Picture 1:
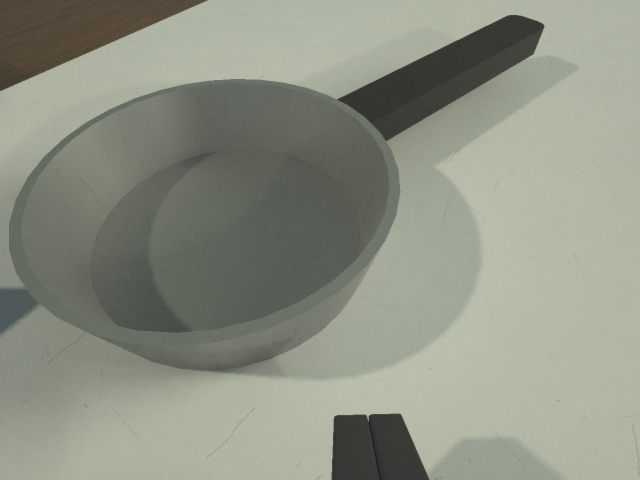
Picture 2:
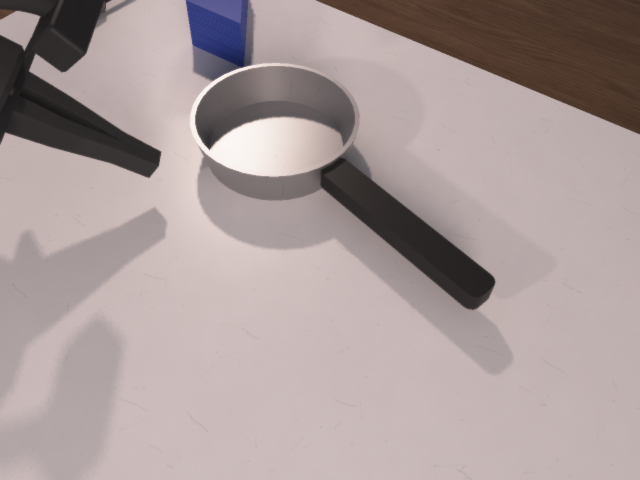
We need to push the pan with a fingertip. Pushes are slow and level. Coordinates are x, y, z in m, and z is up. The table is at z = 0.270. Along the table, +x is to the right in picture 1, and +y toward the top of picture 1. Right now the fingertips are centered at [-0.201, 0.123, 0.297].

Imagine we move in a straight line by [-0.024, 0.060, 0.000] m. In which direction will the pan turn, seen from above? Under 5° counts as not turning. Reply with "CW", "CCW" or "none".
none

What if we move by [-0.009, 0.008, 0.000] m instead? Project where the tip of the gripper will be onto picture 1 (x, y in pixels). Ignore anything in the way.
[323, 405]

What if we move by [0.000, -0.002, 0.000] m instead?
[368, 456]

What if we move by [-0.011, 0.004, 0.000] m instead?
[316, 423]
